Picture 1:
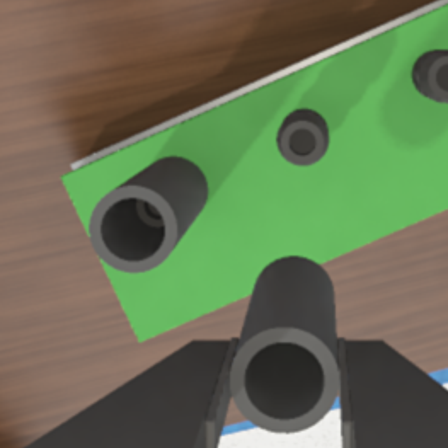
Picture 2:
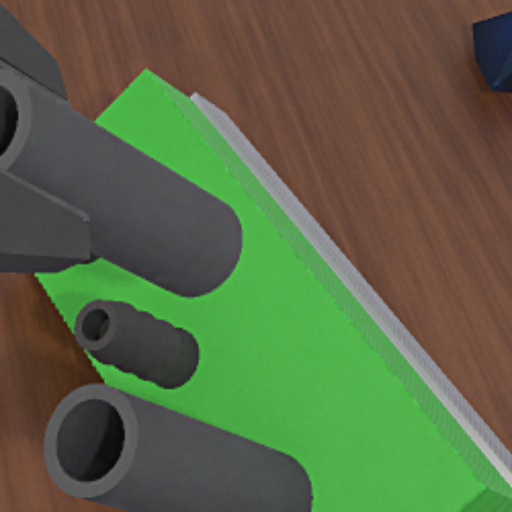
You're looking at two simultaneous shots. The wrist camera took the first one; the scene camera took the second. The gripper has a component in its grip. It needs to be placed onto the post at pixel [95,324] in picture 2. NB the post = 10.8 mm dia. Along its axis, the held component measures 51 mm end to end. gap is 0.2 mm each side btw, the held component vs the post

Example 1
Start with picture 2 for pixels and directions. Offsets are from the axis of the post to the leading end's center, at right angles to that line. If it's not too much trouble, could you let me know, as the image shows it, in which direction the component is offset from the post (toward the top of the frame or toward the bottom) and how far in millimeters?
Toward the top of the frame, 17 mm
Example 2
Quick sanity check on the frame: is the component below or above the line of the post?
Above
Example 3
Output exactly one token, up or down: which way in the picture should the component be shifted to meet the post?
down
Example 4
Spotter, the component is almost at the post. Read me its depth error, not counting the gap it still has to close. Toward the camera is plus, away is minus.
+21 mm
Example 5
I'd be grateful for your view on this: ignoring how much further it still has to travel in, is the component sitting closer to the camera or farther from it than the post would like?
closer
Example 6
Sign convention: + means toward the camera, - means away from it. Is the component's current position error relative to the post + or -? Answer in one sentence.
The error is +.
